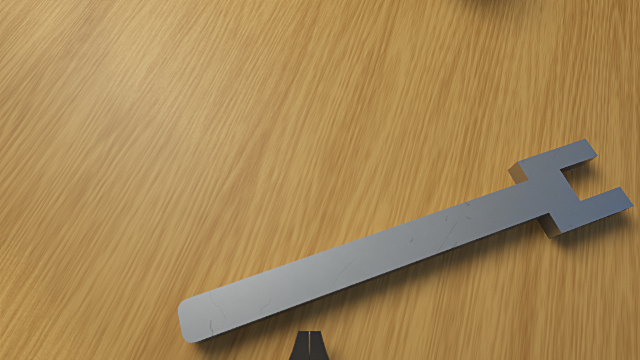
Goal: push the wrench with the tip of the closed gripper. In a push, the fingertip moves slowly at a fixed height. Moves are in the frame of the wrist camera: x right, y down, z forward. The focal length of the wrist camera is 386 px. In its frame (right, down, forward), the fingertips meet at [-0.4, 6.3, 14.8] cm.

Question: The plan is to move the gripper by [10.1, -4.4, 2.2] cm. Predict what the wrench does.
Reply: It slides along with almost no turn.

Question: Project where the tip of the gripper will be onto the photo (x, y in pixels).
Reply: [541, 222]

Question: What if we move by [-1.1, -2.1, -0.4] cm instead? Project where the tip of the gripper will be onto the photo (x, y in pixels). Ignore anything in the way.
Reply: [278, 292]

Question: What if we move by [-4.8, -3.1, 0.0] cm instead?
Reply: [184, 261]
